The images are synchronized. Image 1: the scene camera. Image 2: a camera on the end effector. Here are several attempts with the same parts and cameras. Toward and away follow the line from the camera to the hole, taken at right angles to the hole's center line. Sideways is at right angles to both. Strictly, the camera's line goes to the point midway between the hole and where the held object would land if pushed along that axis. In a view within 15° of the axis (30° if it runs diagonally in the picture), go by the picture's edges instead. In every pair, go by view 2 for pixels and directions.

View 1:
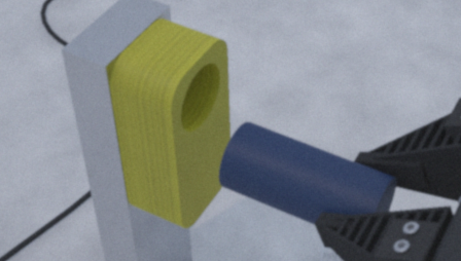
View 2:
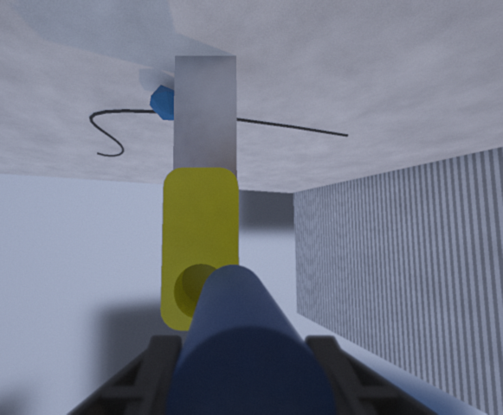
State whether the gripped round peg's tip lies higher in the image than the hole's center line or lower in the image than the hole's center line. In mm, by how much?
Higher, 5.1 mm
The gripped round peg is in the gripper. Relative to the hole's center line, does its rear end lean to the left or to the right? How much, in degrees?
0.0°
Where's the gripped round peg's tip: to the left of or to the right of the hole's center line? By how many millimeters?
Right, 16.6 mm
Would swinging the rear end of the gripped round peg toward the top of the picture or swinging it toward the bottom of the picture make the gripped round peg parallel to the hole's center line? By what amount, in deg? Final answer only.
0.0°
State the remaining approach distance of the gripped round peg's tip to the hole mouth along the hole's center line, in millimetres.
26.3 mm

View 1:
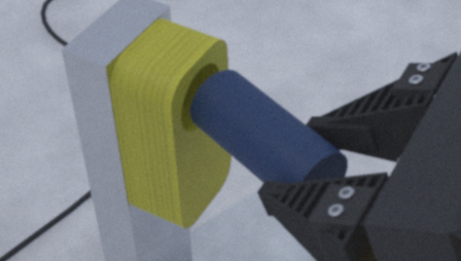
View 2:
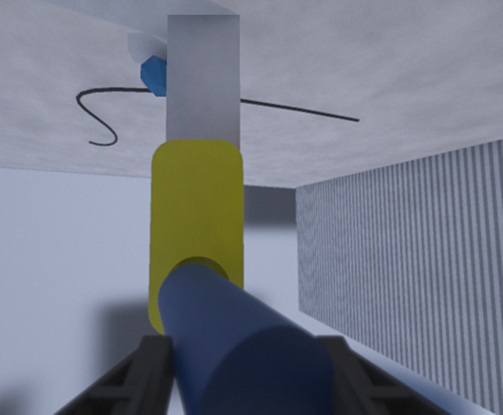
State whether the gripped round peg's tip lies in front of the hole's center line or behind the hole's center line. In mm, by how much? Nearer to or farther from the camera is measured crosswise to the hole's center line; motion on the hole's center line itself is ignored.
Behind, 1.5 mm
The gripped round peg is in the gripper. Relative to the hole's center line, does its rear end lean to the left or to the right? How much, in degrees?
Right, 19.3°
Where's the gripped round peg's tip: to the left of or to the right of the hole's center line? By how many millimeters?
Left, 1.3 mm
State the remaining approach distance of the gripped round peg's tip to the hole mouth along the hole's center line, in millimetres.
6.6 mm
